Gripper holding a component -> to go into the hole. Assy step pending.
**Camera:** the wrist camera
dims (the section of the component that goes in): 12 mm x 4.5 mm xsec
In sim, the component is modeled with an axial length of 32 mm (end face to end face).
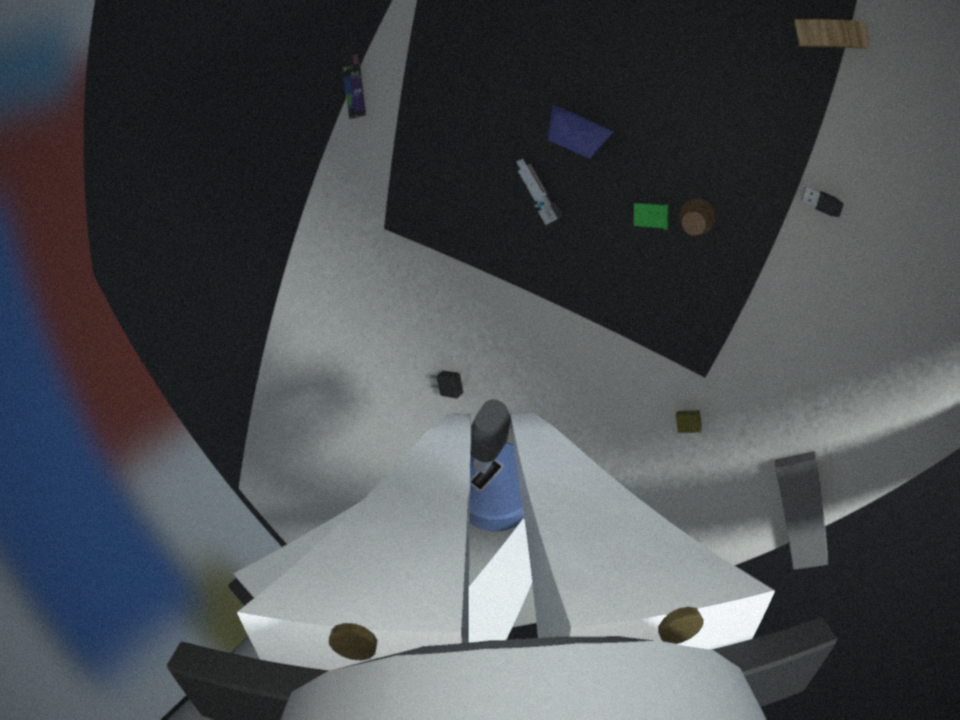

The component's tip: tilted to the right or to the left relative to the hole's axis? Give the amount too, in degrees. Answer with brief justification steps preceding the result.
Tip at (487, 458)
30 mm back along its center line: (490, 417)
If it were straight, that would be at (486, 414)
The difference has a component of 4.3 px to the right
At about 3.29 px/mm, that's 4.3 / 3.29 = 1.3 mm
Its back end leans asin(1.3 / 30) = 2° that way, so its tip points to the left
So: 2° left
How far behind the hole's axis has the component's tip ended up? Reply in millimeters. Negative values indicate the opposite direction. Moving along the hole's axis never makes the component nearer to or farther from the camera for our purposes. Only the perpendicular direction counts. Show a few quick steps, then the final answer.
Tip at (487, 458), hole at (486, 474)
Gap along the axis ≈ 8.2 mm
Pushed straight in, it lands at (487, 467)
Its miss has a component of 6.6 px away from the viewer
Scale that way ≈ 2.41 px/mm
Offset = 6.6 / 2.41 = 2.7 mm
So: 2.7
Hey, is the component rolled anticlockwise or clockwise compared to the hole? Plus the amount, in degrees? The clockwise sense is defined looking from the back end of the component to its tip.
10° anticlockwise
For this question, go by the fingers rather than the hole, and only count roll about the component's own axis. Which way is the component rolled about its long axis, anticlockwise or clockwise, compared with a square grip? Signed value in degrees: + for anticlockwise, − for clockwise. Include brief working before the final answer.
Across its tip, its midline runs from (482, 455) to (493, 460)
Square in the fingers, that would run from (481, 458) to (493, 458)
So it's rolled about 31° clockwise
So: -31
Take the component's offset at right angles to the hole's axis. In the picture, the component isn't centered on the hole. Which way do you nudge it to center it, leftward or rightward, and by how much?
Leftward, 0.7 mm
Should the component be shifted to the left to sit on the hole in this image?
Yes
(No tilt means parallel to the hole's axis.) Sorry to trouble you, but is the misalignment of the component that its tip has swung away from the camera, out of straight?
Yes
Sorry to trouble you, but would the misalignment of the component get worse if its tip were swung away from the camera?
Yes
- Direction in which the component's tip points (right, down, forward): [-0.02, 0.59, 0.80]
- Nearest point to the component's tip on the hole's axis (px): (486, 465)
